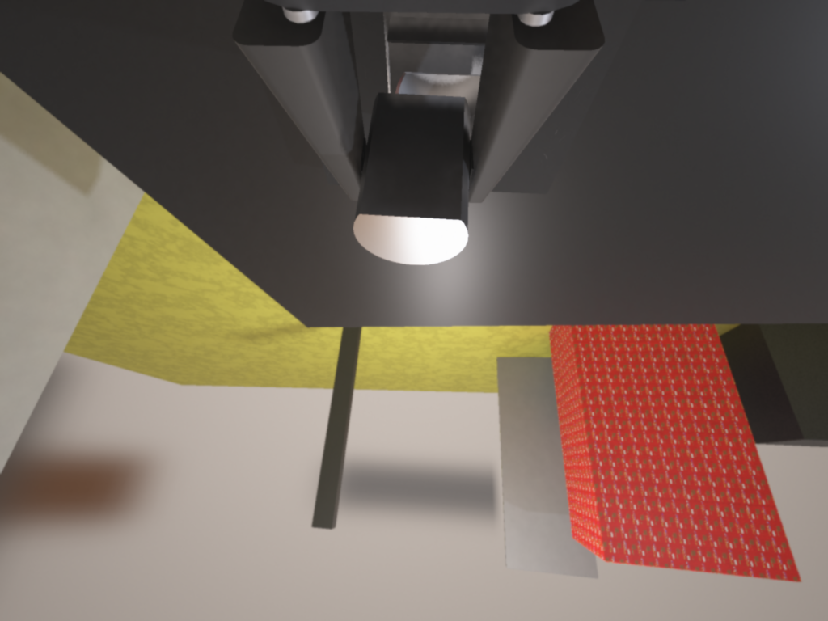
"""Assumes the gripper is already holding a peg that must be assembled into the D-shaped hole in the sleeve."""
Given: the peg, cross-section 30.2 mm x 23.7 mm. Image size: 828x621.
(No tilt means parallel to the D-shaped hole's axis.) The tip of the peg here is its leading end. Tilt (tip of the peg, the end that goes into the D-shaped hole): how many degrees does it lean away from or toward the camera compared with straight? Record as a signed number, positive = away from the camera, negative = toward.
-4°

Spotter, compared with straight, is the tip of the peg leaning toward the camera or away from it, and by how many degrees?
Toward the camera, 4°

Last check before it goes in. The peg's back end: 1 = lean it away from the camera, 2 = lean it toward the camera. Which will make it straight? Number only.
2

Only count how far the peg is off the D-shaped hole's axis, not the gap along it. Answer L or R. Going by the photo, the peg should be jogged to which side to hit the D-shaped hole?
R

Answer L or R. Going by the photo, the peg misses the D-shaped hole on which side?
L

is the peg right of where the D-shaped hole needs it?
no
